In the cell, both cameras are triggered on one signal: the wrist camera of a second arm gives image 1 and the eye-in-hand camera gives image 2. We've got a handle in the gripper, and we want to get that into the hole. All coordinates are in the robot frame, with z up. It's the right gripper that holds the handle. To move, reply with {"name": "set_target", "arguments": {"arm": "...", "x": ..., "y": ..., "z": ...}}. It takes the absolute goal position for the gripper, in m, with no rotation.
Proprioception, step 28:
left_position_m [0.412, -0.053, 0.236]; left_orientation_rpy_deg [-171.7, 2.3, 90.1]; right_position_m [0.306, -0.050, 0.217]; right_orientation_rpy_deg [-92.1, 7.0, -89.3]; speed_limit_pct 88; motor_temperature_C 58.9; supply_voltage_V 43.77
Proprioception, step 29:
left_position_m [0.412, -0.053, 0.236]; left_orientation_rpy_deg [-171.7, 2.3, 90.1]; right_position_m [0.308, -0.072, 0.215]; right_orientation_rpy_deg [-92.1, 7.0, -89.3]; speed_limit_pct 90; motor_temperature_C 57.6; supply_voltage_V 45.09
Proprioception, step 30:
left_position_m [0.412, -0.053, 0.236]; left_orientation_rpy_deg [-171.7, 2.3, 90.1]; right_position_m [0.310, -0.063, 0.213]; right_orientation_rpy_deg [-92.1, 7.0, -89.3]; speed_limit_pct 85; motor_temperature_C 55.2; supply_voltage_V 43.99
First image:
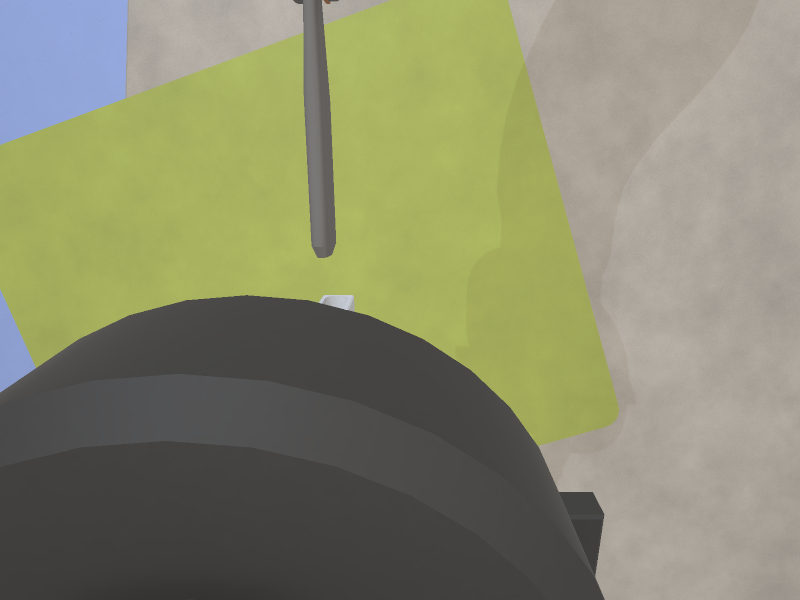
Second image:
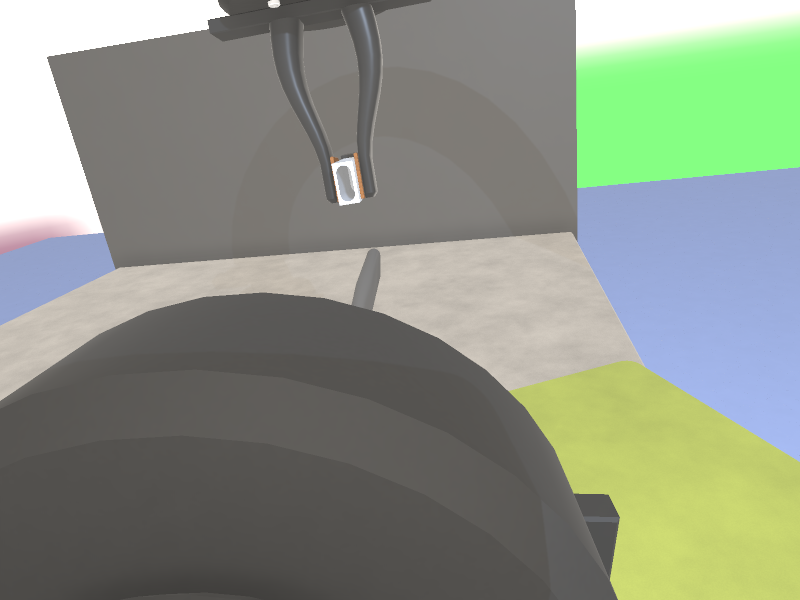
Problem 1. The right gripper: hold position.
{"name": "set_target", "arguments": {"arm": "right", "x": 0.310, "y": -0.063, "z": 0.213}}
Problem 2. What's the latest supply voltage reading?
43.99 V
